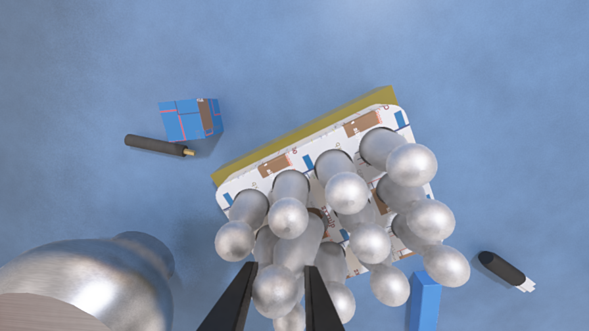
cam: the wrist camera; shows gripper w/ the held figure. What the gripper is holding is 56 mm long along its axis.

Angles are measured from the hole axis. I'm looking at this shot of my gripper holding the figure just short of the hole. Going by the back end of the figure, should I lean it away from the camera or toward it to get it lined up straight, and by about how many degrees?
Away from the camera, 6°
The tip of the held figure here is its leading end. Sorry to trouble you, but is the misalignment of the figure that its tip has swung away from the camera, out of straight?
Yes
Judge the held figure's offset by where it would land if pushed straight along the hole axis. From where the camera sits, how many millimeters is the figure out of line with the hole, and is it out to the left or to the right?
1.7 mm, to the left
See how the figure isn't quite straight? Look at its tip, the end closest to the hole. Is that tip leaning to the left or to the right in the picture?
Right
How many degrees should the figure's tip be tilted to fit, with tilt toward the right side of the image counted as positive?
-17°
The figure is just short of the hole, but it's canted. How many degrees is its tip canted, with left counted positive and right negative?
-17°
